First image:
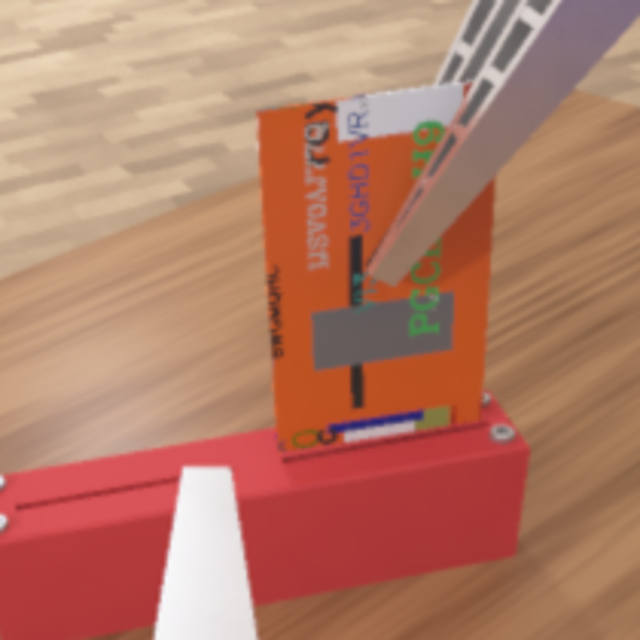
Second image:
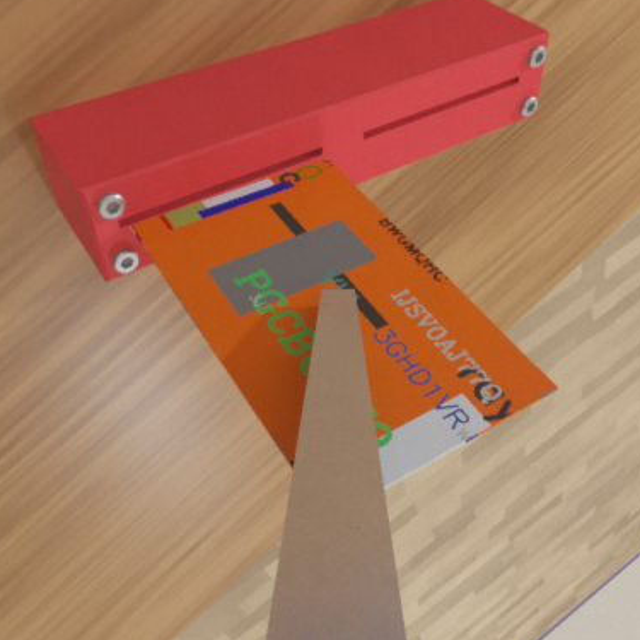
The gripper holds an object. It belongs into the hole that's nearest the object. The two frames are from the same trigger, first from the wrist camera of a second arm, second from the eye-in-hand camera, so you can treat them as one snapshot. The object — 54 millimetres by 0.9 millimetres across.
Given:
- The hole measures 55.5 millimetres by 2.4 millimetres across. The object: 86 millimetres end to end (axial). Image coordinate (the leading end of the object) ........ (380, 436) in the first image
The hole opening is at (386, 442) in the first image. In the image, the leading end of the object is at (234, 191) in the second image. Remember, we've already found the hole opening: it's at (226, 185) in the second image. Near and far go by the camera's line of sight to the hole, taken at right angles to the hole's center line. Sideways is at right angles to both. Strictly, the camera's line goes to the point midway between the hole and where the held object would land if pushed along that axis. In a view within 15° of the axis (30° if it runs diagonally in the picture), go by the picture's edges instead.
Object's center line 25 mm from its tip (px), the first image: (379, 349)
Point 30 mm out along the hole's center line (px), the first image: (390, 342)
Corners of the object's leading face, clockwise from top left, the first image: (282, 450), (474, 419), (476, 421), (283, 452)
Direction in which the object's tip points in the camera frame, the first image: [0.09, 0.82, 0.56]
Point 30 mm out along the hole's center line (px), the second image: (288, 250)
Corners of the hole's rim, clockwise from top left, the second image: (118, 220), (322, 147), (322, 154), (120, 228)
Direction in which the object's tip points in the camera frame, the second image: [-0.54, -0.62, 0.56]
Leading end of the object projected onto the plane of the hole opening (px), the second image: (232, 188)
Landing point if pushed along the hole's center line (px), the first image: (379, 439)
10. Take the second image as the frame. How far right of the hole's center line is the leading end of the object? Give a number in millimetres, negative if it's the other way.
0.5
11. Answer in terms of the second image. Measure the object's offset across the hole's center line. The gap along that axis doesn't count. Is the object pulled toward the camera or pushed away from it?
pushed
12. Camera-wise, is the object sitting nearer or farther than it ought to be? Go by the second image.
farther
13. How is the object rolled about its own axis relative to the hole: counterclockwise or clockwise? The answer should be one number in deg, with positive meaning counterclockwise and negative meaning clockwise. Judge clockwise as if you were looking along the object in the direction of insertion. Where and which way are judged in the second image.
-1
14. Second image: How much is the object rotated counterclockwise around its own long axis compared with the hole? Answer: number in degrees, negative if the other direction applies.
-1
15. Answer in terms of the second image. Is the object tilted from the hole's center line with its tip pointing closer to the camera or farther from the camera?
Closer
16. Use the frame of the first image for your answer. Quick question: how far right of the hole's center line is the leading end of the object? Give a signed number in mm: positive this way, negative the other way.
-1.8
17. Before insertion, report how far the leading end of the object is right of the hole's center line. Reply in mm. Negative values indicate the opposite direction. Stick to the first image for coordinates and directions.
-1.8
